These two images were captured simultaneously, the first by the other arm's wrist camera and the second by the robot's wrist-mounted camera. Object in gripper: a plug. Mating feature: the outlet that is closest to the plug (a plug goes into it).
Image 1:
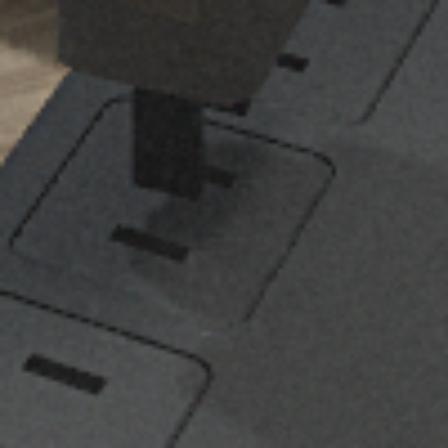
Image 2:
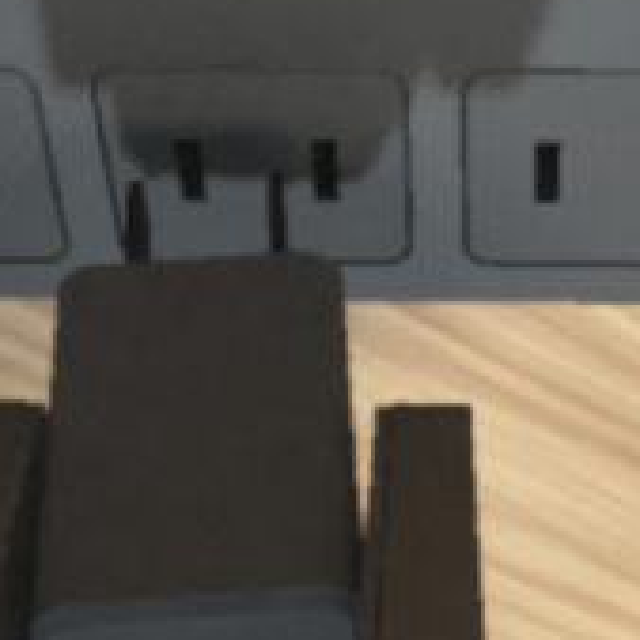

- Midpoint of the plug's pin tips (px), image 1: (191, 148)
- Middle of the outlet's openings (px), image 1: (173, 206)
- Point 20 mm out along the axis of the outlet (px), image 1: (201, 37)
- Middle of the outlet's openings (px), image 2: (257, 170)
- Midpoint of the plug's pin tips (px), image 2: (208, 198)
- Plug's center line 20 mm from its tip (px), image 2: (208, 357)
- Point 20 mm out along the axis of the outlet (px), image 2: (234, 310)
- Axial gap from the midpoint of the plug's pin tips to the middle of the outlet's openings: 4 mm
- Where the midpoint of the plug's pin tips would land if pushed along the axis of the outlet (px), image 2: (213, 172)
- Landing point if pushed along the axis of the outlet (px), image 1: (186, 180)
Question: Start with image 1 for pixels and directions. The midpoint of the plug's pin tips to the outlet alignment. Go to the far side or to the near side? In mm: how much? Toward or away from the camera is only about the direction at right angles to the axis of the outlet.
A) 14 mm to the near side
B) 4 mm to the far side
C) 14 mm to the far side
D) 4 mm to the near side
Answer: D
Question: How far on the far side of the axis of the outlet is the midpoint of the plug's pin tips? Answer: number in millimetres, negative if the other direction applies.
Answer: 4
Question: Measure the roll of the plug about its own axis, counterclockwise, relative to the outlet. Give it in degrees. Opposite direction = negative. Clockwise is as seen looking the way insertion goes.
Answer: 0
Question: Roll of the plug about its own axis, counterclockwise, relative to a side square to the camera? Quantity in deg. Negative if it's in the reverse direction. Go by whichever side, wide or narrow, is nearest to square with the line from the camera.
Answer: -20
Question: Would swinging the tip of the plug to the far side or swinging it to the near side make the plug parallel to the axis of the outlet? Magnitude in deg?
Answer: 5 deg to the near side
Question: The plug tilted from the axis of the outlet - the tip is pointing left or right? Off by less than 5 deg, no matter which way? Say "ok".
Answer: Right
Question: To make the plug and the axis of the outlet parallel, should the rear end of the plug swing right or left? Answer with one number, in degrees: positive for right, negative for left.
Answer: 7
